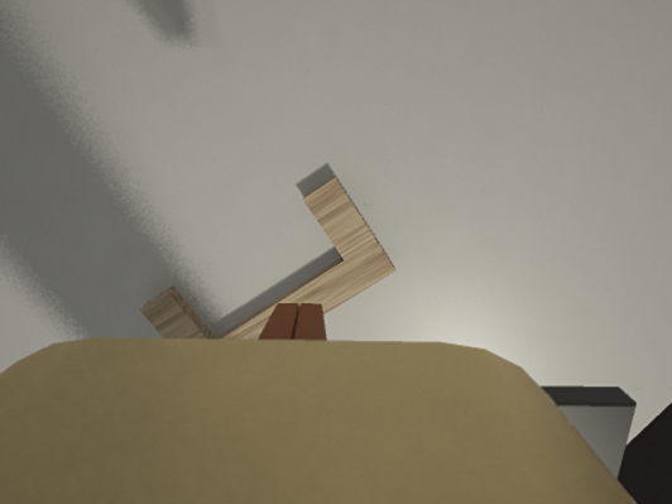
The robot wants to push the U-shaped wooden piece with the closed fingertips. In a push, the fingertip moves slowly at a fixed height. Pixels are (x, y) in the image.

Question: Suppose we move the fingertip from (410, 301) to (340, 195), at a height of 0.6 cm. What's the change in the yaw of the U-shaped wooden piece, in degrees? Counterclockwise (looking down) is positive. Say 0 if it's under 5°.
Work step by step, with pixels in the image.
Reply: In the image, it goes mostly up.
The center of mass is at (275, 299).
The push's line passes right of the center of mass.
Pushing up, right of the center of mass, turns it counterclockwise.
Answer: 30
